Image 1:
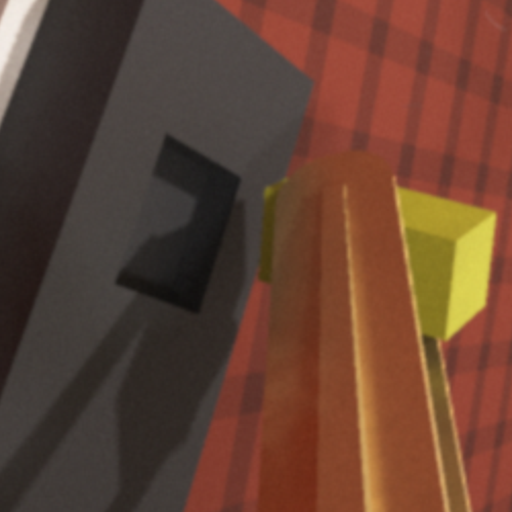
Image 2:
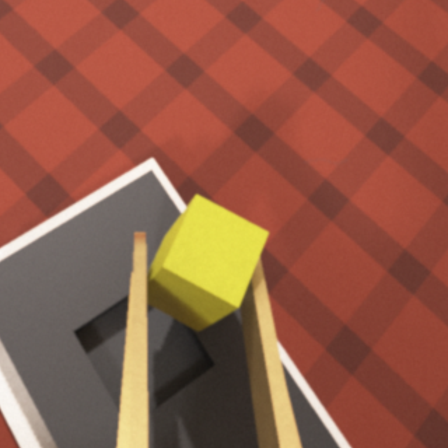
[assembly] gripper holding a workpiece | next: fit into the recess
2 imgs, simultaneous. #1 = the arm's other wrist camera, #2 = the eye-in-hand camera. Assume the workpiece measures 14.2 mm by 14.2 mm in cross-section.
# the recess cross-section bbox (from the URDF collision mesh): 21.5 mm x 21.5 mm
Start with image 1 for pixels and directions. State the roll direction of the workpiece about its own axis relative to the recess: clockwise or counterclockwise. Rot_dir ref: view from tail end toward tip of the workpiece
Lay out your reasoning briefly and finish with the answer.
Across its tip, its midline runs from [283, 265] to [290, 176]
Matched to the recess, that would run from [271, 266] to [302, 177]
So it's rolled about 31° counterclockwise
=> Counterclockwise

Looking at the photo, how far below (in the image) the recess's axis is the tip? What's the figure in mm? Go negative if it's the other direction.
-4.1

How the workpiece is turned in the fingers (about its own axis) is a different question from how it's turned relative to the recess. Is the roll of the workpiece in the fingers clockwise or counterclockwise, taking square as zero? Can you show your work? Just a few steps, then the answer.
Across its tip, its midline runs from [283, 265] to [290, 176]
Square in the fingers, that would run from [294, 254] to [278, 186]
So it's rolled about 26° clockwise
=> Clockwise

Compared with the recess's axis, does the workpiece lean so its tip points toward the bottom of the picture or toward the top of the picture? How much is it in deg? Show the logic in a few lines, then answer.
Tip at [286, 221]
20 mm back along its center line: [406, 255]
If it were straight, that would be at [405, 247]
The difference has a component of 8.6 px toward the bottom of the picture
At about 7.16 px/mm, that's 8.6 / 7.16 = 1.2 mm
Its tail end leans asin(1.2 / 20) = 3° that way, so its tip points toward the top of the picture
=> Up, 3°

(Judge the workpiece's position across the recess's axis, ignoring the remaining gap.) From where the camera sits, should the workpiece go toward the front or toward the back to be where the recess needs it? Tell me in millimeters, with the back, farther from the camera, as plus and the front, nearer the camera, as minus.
-12.8 mm

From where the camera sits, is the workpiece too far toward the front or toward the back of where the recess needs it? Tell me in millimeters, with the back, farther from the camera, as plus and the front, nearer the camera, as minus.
+12.8 mm

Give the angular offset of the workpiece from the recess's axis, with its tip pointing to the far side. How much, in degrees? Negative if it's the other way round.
-3

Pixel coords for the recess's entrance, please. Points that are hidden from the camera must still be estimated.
[183, 227]

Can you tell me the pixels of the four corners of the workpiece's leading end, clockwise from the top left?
[264, 188], [314, 165], [307, 251], [257, 280]

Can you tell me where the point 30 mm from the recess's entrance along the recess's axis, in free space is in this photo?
[365, 269]

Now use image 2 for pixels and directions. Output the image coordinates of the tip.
[181, 282]

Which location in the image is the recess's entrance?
[144, 348]

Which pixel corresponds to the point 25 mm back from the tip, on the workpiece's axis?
[210, 255]

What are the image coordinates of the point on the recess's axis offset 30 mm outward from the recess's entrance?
[159, 325]

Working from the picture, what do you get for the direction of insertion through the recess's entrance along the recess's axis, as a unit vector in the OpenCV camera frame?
[-0.08, 0.49, 0.87]

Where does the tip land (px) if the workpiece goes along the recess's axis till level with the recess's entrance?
[175, 291]

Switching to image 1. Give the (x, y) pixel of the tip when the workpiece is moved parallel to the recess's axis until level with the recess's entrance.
[236, 210]
